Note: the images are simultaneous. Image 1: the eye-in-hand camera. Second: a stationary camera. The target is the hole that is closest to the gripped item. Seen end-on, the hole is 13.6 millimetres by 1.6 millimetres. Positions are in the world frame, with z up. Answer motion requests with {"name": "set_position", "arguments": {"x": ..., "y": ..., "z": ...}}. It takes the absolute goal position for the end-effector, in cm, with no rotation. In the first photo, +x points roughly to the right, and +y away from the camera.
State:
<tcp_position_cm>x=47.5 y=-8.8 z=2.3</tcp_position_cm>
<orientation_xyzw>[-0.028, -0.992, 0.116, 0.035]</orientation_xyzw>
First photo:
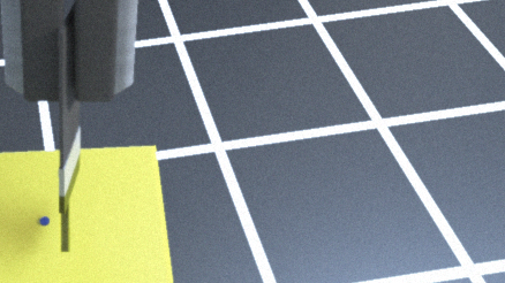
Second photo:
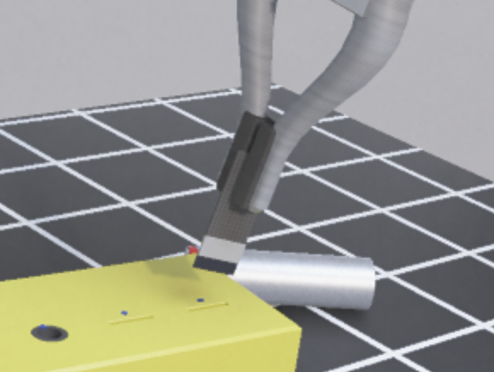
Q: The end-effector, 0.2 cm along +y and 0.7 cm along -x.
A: {"name": "set_position", "arguments": {"x": 46.8, "y": -8.6, "z": 2.3}}
